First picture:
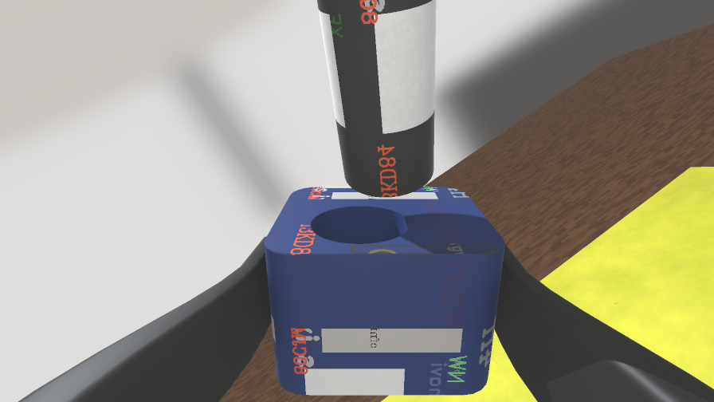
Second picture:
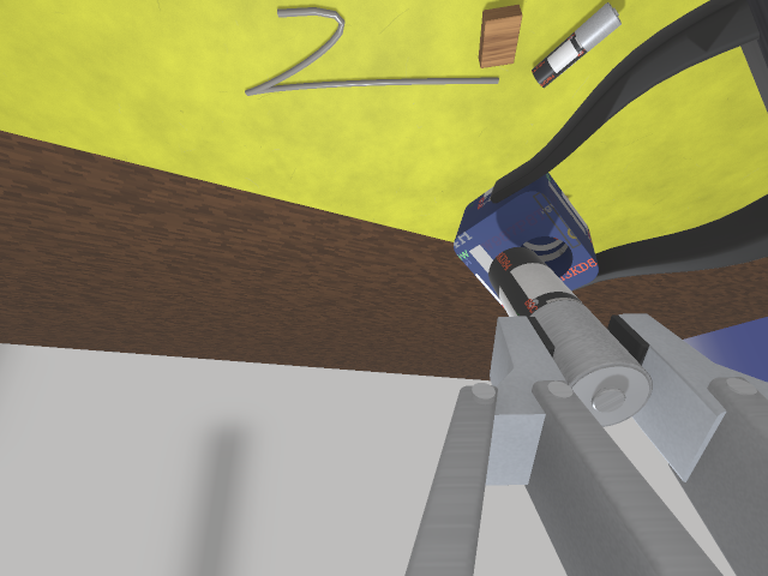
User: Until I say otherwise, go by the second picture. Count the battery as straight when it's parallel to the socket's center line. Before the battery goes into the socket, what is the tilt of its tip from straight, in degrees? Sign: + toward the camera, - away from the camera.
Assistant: -5.9°
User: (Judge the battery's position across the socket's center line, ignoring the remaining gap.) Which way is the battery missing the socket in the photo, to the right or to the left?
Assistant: It's missing it to the left.
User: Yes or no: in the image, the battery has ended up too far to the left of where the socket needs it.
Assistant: Yes
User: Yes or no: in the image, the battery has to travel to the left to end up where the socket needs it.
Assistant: No
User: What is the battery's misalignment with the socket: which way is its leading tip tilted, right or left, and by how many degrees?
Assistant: Left, 19.1 degrees
